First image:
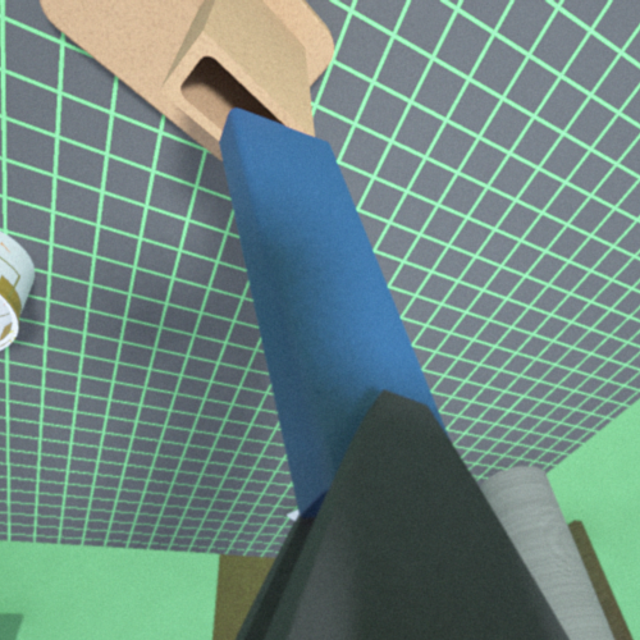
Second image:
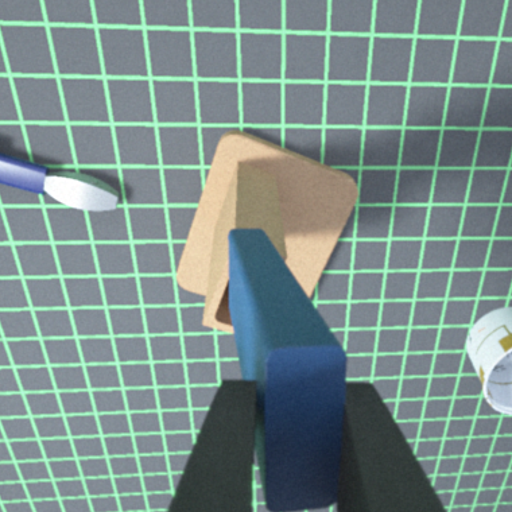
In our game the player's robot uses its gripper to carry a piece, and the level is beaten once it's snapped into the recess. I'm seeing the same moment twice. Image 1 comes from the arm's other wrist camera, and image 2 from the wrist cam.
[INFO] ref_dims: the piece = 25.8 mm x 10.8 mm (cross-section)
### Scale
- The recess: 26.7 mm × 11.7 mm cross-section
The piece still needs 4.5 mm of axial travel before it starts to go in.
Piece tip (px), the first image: (277, 145)
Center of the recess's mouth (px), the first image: (241, 116)
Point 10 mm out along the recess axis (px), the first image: (238, 133)
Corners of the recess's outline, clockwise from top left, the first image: (206, 50), (300, 139), (270, 172), (176, 91)
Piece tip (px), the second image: (247, 272)
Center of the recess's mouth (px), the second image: (243, 291)
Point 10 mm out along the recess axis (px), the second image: (243, 308)
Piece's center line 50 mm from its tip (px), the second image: (268, 331)
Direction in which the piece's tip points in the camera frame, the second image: [-0.20, -0.33, 0.92]
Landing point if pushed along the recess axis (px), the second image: (247, 265)
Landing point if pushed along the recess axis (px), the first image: (277, 138)
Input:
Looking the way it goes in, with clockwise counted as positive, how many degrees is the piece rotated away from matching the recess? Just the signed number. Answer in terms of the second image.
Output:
-19
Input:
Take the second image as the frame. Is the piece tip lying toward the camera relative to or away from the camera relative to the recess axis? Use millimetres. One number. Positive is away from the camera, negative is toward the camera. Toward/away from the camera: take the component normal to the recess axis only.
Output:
-9.3
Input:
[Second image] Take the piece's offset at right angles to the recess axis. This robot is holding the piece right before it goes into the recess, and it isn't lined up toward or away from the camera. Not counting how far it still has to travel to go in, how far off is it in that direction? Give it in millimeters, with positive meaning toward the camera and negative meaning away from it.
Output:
+9.3 mm
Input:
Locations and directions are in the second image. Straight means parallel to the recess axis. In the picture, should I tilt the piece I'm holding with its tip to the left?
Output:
No
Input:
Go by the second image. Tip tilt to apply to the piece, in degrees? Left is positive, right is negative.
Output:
-5°
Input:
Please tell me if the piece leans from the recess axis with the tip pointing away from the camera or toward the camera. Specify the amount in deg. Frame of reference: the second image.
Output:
Away, 13°
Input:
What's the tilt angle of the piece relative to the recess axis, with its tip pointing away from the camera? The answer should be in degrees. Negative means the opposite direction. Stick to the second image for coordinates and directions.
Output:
13
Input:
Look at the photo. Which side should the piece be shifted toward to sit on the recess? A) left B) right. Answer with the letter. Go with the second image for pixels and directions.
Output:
A
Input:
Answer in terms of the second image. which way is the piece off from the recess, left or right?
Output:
right
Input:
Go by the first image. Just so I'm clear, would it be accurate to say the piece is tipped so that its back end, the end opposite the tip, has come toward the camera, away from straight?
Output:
No
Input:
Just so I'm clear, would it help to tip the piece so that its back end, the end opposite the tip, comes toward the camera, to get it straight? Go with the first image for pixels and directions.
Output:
Yes
